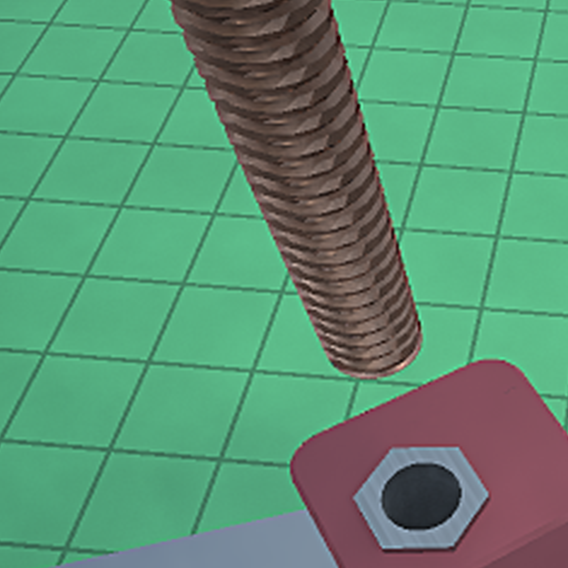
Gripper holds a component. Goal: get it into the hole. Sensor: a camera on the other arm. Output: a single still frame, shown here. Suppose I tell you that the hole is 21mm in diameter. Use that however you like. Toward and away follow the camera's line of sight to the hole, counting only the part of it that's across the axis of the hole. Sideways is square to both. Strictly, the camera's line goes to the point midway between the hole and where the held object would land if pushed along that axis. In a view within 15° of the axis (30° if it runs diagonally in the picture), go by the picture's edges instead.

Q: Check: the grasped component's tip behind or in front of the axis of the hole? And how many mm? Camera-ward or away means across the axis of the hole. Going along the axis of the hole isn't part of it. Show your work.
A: Bottom at (374, 342), hole at (421, 495)
Gap along the axis ≈ 56.4 mm
Pushed straight in, it lands at (428, 492)
Its miss has a component of 1.0 px away from the viewer
Scale that way ≈ 3.22 px/mm
Offset = 1.0 / 3.22 = 0.3 mm
Final answer: 0.3 mm behind
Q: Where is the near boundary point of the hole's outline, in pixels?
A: (433, 528)
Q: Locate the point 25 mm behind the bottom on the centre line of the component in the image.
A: (338, 241)
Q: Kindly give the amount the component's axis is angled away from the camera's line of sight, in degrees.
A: 44
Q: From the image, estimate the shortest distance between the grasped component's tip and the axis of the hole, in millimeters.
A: 2.2
